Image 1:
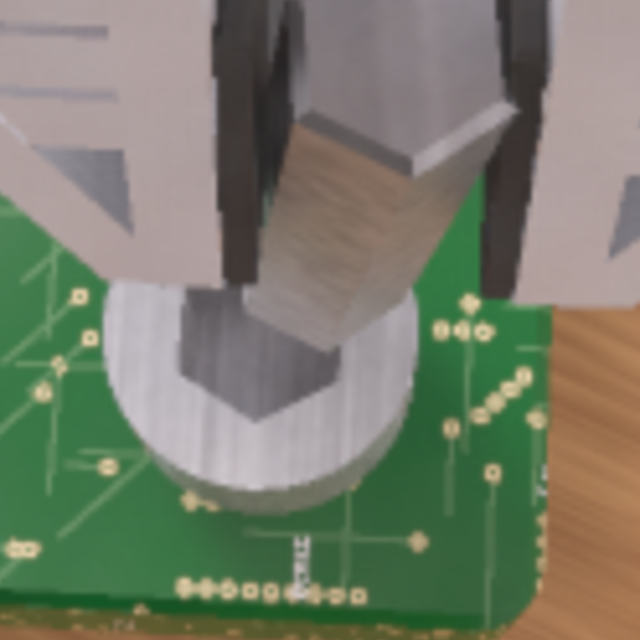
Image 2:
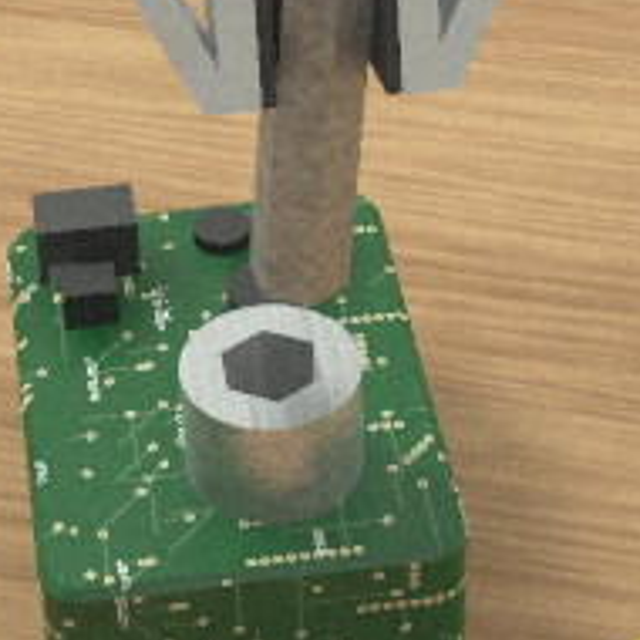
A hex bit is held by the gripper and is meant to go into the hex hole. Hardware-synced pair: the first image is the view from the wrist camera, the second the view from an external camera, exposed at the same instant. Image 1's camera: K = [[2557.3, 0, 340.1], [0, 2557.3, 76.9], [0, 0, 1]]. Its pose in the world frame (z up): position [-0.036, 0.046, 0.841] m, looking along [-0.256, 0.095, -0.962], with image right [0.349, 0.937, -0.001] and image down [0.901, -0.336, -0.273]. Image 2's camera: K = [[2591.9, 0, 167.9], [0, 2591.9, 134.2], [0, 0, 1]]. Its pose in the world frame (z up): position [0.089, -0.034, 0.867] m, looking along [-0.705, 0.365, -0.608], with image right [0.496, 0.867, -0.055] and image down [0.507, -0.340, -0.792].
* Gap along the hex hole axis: 8 mm
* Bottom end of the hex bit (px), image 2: (298, 279)

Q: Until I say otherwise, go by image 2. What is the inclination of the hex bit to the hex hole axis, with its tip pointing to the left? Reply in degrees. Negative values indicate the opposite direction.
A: 5

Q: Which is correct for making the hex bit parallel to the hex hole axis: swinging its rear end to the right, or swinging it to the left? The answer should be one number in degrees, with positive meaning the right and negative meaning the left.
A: -5
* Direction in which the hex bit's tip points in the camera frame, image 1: [-0.08, 0.26, 0.96]
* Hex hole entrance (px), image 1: (260, 330)
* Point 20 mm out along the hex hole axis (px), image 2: (263, 190)

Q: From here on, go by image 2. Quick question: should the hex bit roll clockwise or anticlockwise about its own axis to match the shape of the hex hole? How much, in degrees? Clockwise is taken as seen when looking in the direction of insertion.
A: Clockwise, 7°

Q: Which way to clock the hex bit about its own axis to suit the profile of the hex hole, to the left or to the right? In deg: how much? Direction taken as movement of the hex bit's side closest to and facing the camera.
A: Left, 7°
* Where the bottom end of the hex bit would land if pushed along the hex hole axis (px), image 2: (300, 346)
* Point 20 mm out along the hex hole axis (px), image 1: (246, 249)
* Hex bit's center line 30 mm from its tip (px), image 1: (378, 113)
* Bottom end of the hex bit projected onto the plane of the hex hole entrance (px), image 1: (321, 296)
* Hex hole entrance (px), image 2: (270, 365)

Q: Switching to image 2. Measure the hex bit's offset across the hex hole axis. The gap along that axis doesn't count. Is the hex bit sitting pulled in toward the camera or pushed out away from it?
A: Pushed out away from the camera, 2 mm.

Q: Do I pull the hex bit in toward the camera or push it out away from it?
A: Pull it in toward the camera, 2 mm.
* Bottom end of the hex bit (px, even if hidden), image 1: (319, 264)
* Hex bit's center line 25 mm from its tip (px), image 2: (316, 47)

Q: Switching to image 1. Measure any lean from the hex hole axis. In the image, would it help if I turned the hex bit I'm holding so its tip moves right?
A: Yes

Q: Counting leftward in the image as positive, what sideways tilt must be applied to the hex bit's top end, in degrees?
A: 5°
